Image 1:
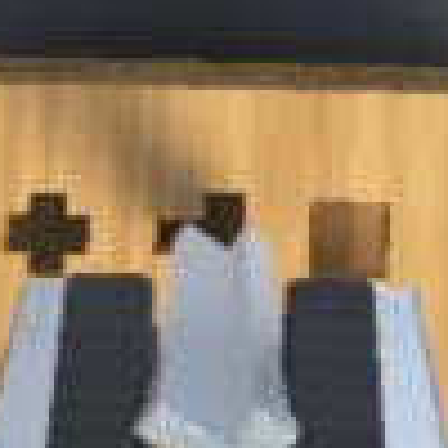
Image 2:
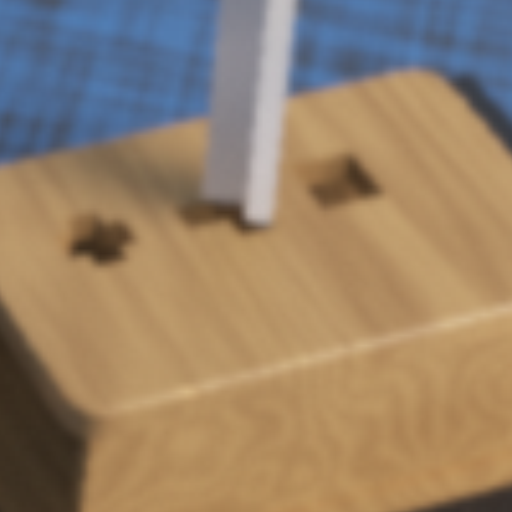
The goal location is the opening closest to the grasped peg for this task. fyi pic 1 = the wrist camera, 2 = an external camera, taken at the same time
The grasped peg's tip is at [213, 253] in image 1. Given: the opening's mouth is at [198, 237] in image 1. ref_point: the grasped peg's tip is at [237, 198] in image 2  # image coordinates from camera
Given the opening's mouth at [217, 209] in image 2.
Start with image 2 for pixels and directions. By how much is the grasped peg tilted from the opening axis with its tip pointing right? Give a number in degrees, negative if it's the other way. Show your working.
Tip at [237, 198]
30 mm back along its center line: [253, 33]
If it were straight, that would be at [262, 35]
The difference has a component of 8.8 px left
At about 7.36 px/mm, that's 8.8 / 7.36 = 1.2 mm
Its back end leans asin(1.2 / 30) = 2° that way, so its tip points right
Final answer: +2
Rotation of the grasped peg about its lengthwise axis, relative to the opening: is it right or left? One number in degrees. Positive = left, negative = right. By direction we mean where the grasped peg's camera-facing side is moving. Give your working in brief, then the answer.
Across its tip, its midline runs from [202, 194] to [272, 202]
Matched to the opening, that would run from [206, 206] to [268, 190]
So it's rolled about 31° left
Final answer: +31
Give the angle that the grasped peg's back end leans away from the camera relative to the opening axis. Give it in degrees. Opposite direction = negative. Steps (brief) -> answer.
Tip at [237, 198]
30 mm back along its center line: [253, 33]
If it were straight, that would be at [262, 35]
The difference has a component of 0.9 px away from the camera
At about 4.4 px/mm, that's 0.9 / 4.4 = 0.2 mm
Its back end leans asin(0.2 / 30) = 0° that way
Final answer: 0
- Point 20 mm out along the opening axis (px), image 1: [199, 271]
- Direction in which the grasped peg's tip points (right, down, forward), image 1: [0.00, 0.01, 1.00]
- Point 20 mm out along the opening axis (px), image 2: [233, 102]
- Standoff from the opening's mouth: 2.7 mm
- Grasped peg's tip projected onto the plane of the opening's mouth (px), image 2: [235, 212]
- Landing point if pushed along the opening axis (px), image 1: [213, 249]
